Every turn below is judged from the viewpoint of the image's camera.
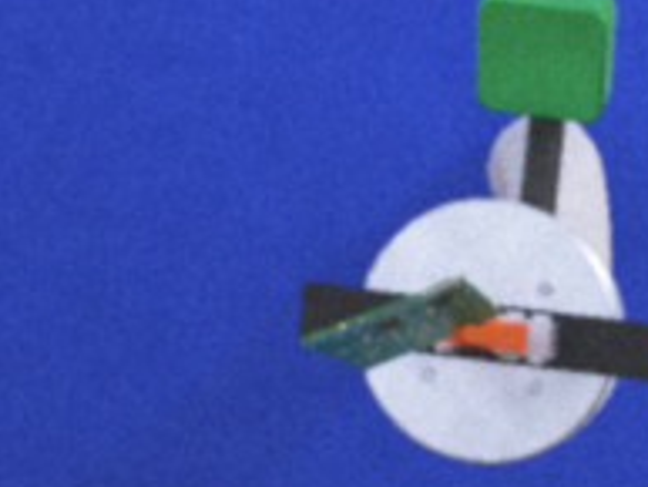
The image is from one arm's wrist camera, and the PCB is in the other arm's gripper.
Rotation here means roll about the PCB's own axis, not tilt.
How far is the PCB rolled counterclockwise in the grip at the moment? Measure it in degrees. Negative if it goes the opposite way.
29
